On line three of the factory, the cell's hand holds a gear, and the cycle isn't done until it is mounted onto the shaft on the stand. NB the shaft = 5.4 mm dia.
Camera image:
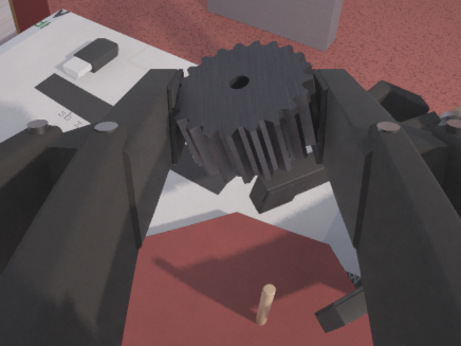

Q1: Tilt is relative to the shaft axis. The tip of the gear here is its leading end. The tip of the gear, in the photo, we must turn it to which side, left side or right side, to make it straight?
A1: left
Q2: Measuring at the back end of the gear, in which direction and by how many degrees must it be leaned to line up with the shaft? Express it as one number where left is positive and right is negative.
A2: -17°
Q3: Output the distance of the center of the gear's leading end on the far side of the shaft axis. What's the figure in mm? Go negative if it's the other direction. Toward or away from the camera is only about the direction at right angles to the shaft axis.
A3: +14.5
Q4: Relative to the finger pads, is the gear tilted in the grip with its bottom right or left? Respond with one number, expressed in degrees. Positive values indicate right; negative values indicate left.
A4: +14
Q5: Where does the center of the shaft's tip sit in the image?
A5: (269, 289)
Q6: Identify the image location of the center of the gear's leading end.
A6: (254, 130)
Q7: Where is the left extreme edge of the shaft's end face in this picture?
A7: (263, 288)
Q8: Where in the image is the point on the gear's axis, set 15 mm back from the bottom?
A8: (242, 92)
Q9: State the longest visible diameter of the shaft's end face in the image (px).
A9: 11 px
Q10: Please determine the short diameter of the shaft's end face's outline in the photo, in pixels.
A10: 9 px
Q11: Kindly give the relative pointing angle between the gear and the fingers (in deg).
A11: 70 degrees
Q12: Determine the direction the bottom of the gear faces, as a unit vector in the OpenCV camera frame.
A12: [0.24, 0.79, 0.57]
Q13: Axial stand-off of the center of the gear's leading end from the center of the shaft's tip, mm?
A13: 81.8 mm
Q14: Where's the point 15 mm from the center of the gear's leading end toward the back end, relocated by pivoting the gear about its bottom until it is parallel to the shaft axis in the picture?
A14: (258, 92)
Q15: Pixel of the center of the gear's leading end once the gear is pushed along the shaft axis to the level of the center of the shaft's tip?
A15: (242, 255)
